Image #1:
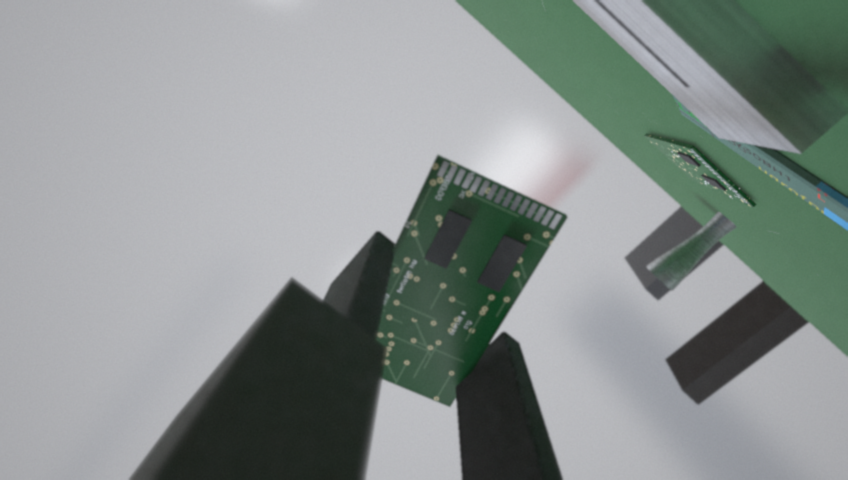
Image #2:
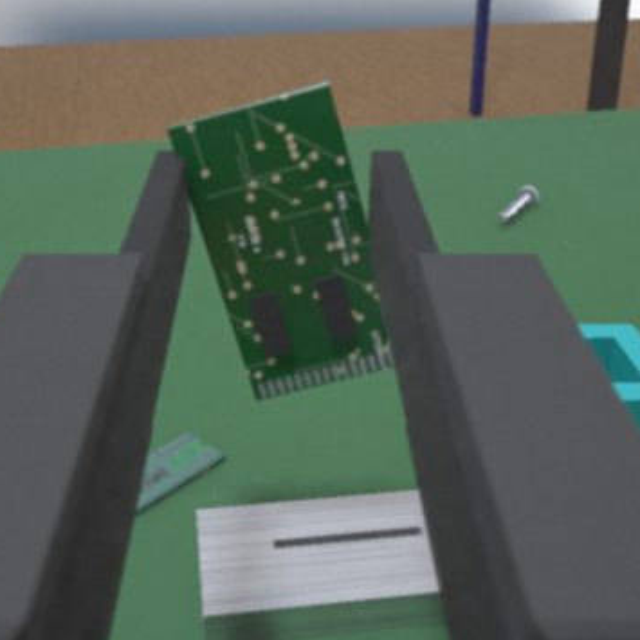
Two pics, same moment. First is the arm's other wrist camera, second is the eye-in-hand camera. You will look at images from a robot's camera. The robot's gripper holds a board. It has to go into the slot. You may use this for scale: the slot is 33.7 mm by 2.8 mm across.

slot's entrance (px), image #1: [625, 27]
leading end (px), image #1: [503, 185]
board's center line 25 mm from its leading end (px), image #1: [454, 275]
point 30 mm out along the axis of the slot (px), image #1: [516, 146]
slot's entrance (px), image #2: [348, 537]
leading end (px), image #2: [330, 381]
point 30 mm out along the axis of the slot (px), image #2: [351, 423]
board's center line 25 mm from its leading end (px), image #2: [298, 276]
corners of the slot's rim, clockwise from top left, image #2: [272, 540], [420, 526], [423, 534], [274, 548]
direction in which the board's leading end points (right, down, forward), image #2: [0.27, 0.92, 0.29]
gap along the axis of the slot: 38 mm
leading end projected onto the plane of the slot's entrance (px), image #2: [327, 527]
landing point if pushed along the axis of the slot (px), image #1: [635, 43]

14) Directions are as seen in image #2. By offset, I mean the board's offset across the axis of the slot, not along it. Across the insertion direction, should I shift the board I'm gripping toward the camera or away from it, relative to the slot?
I should shift it toward the camera.

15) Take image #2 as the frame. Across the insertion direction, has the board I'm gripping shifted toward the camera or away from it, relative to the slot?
It has shifted away from the camera.

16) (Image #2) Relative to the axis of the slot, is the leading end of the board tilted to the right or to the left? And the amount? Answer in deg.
right, 15.7°

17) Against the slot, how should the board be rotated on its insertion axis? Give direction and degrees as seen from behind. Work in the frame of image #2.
Anticlockwise 7.4°

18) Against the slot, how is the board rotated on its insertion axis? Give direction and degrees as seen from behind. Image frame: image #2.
Clockwise 7.4°

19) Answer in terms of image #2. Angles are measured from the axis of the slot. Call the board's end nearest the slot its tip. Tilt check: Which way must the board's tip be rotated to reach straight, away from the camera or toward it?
The tip must be rotated 1.7° away from the camera.

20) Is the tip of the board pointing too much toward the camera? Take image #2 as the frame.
Yes
